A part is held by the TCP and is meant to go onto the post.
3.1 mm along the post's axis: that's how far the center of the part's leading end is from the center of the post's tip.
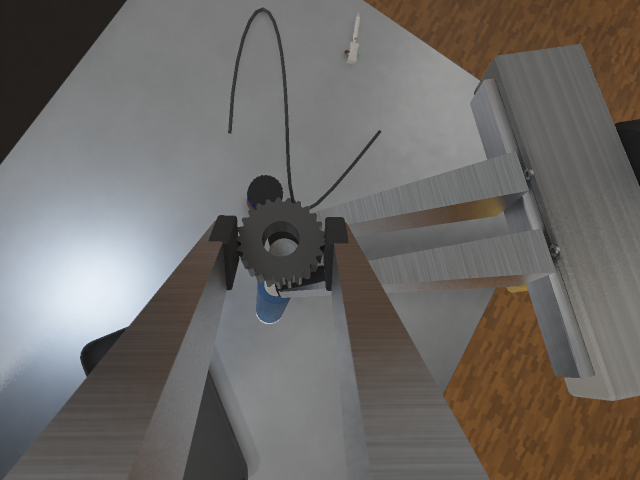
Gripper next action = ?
Swing the part's rear end 6 degrees to the right, pivoting on its leading end. Move the part 2 mm to the right and 1 mm toward the viewer. Then slide it straight on.
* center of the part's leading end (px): [282, 247]
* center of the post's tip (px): [285, 252]
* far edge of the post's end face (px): [287, 242]
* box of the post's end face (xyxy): [273, 241, 296, 263]
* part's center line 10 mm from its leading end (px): [281, 239]
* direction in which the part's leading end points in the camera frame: [-0.05, 0.30, 0.95]
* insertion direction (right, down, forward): [-0.15, 0.29, 0.94]
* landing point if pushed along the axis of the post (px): [281, 250]
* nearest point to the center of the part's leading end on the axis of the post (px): [285, 250]
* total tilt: 6 degrees
